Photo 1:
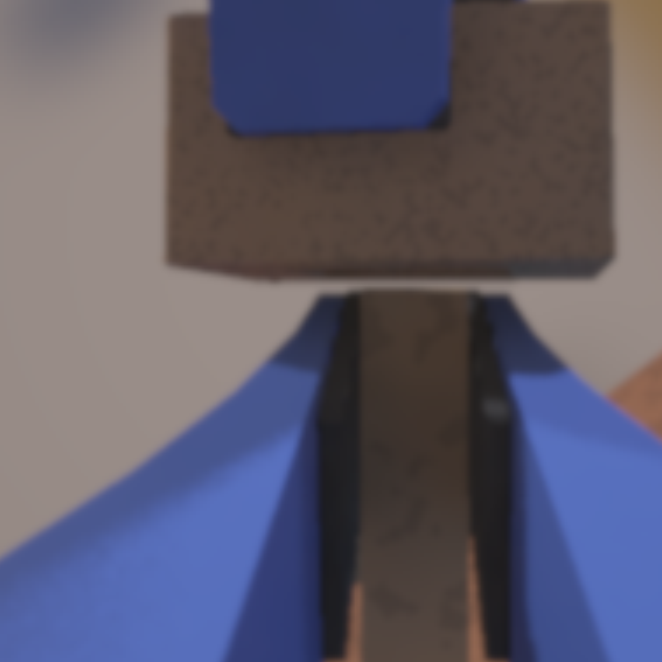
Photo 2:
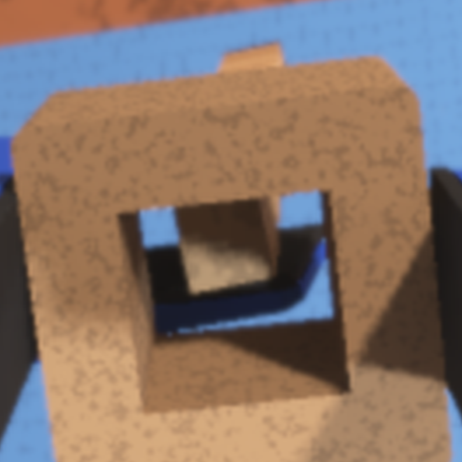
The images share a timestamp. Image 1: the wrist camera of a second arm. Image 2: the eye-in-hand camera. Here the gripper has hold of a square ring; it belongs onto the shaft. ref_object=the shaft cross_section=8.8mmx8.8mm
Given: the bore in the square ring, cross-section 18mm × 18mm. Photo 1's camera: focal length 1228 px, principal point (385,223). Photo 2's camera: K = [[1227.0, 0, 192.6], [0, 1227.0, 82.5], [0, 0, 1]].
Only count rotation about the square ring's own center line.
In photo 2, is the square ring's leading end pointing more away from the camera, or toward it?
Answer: away
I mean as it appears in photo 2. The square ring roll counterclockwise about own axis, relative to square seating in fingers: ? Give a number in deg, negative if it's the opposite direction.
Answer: 6
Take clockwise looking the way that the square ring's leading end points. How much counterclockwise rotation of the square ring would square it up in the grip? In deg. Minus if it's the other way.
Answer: -6
